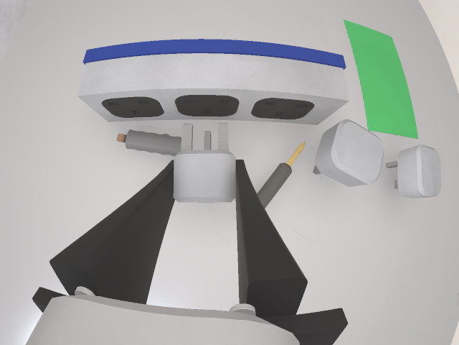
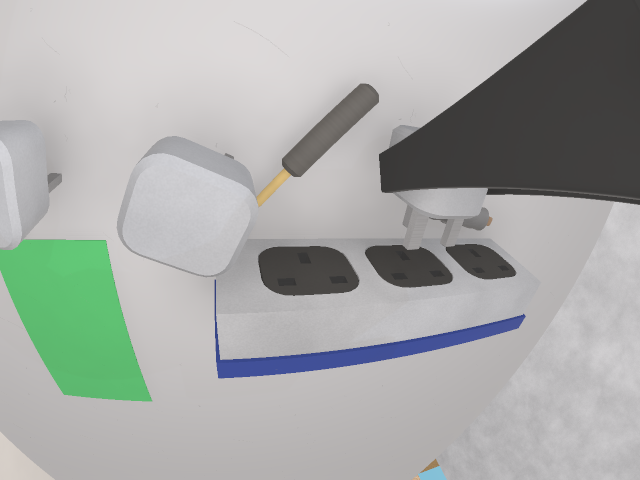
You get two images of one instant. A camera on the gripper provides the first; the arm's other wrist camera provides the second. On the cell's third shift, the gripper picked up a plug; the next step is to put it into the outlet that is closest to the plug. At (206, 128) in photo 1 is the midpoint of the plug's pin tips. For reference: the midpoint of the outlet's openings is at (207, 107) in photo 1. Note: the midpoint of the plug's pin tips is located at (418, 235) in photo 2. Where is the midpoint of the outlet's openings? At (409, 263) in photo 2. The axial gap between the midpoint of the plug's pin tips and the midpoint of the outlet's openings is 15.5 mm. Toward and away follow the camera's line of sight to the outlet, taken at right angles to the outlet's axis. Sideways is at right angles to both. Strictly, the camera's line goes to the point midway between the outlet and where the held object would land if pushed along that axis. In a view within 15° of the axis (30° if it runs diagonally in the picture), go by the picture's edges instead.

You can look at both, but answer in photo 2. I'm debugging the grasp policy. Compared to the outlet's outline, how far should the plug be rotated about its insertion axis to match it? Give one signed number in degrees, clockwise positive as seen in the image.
4°
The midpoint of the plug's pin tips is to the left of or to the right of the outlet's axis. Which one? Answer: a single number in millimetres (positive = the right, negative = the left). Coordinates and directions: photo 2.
-0.3
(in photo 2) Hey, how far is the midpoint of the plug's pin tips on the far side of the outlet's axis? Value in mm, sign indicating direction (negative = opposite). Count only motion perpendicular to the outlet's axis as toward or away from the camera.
0.1
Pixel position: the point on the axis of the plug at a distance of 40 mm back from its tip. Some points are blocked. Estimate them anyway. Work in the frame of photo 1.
(206, 190)
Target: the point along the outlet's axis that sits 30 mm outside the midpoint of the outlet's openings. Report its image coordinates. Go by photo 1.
(206, 150)
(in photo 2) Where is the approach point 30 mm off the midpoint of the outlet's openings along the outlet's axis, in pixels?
(427, 208)
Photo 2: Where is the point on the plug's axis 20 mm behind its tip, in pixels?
(429, 197)
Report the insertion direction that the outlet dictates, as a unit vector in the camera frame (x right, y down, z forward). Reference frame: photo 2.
[-0.15, 0.86, 0.49]
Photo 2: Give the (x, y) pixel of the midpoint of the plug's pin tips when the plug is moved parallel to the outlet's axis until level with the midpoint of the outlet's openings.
(409, 263)
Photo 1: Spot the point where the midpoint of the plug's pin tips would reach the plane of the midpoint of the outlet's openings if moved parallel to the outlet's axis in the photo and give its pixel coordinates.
(207, 107)
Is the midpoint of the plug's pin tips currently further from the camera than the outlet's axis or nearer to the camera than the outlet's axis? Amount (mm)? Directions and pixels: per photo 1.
further, 0.3 mm
